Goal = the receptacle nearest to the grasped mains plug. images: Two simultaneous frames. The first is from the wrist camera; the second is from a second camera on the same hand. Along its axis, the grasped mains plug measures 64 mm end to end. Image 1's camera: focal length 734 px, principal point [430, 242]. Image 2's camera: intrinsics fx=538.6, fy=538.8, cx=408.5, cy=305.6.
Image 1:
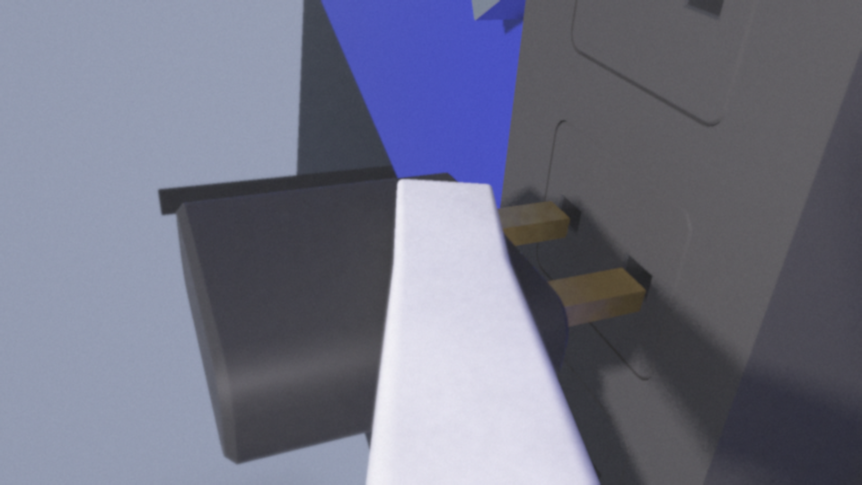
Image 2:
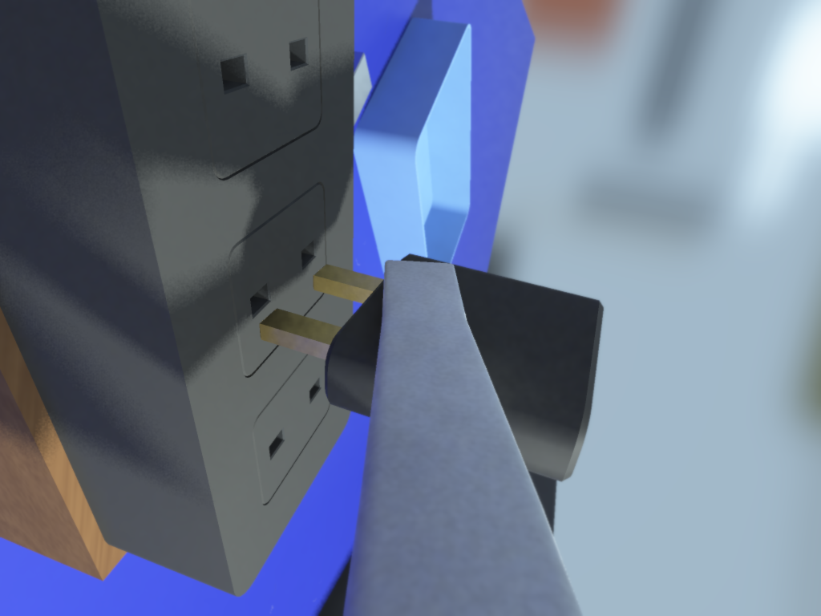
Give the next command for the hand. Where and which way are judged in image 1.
Twist the grasped mains plug 2° counterclockwise, as seen from its tail end. Move the grasped mains plug 1.2 mm up in the image and 5.2 mm away from the camera. Then push it straight in.
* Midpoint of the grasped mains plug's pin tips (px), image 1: [594, 251]
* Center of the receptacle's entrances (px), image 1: [600, 243]
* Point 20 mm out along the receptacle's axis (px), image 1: [497, 259]
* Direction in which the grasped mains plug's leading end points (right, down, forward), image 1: [0.92, -0.14, 0.36]
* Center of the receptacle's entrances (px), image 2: [286, 275]
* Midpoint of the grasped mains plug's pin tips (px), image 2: [294, 298]
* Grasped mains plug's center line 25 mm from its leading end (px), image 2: [398, 327]
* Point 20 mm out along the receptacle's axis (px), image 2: [367, 294]
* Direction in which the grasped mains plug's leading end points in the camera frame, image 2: [-0.93, -0.26, 0.25]
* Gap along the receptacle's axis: 4.6 mm
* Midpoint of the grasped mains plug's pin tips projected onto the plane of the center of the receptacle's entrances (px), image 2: [276, 293]
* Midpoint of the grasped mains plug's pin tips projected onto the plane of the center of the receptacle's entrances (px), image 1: [617, 247]
